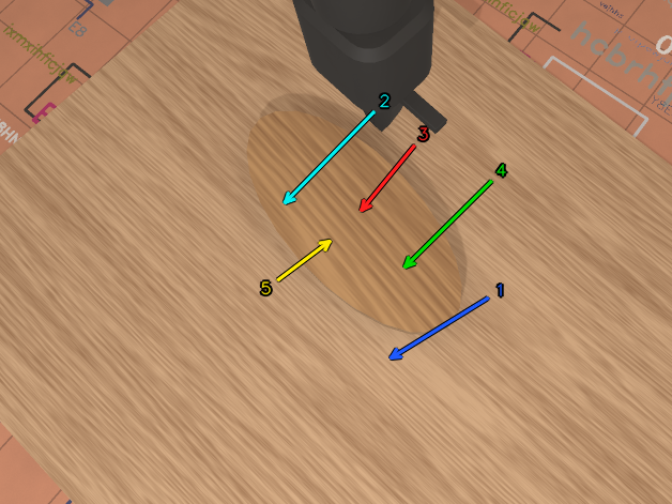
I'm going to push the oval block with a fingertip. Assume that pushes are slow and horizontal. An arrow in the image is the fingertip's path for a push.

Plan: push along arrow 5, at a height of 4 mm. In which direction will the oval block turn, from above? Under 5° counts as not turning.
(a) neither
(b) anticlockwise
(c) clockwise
a
